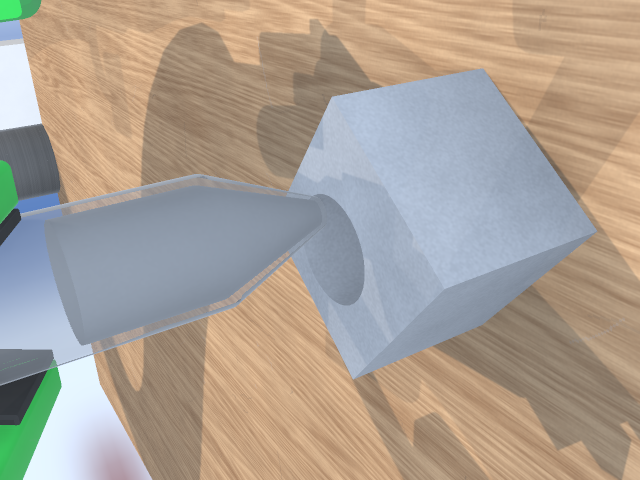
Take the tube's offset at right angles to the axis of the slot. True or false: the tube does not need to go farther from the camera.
False
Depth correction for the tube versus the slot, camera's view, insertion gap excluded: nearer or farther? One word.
farther
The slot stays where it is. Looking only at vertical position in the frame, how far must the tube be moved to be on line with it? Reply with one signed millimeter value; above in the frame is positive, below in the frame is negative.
-7.7 mm
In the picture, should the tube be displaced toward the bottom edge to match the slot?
Yes
